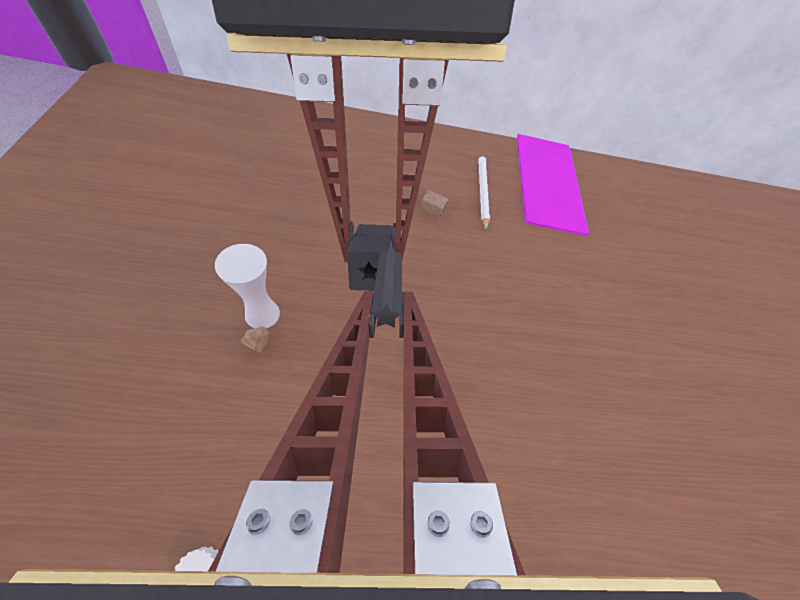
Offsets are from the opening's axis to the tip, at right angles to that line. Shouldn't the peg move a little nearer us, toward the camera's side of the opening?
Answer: No
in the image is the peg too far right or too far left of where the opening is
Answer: too far right
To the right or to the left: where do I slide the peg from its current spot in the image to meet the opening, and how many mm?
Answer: To the left, 10 mm
